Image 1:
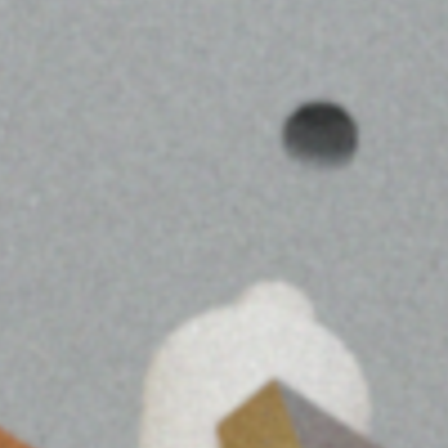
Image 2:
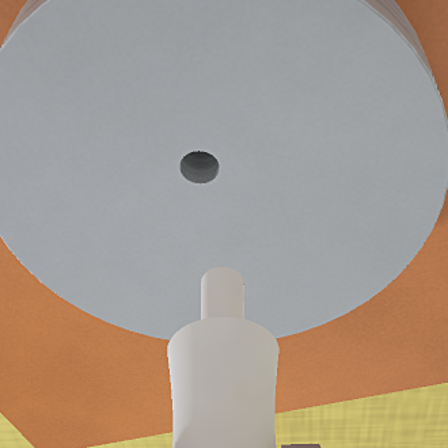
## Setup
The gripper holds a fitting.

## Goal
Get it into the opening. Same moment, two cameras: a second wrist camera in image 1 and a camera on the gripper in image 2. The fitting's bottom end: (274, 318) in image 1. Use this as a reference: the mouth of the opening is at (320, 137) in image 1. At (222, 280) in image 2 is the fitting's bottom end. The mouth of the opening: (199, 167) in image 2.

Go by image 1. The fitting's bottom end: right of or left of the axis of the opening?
Left
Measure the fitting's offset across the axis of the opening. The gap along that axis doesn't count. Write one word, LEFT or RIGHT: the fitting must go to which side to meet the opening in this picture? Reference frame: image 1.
RIGHT
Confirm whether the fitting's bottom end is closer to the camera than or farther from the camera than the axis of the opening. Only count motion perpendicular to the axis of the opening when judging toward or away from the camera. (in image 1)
Farther
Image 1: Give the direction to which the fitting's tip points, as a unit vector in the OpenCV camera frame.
[0.14, -0.31, 0.94]
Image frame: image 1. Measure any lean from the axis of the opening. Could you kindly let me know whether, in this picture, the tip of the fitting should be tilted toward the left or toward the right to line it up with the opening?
The tip should be tilted toward the left.
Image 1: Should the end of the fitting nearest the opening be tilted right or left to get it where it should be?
left
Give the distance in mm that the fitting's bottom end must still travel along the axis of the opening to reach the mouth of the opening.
27.4 mm
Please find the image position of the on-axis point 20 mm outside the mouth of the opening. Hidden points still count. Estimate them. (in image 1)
(317, 230)
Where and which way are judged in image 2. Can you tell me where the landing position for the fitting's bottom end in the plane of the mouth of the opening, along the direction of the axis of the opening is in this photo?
(226, 166)
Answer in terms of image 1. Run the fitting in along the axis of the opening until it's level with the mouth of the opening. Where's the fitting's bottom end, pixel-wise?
(286, 176)
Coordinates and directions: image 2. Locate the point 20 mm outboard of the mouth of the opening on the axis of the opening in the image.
(192, 246)
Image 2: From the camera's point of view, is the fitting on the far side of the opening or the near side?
The near side
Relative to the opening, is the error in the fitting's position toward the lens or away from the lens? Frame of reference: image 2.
Toward the lens
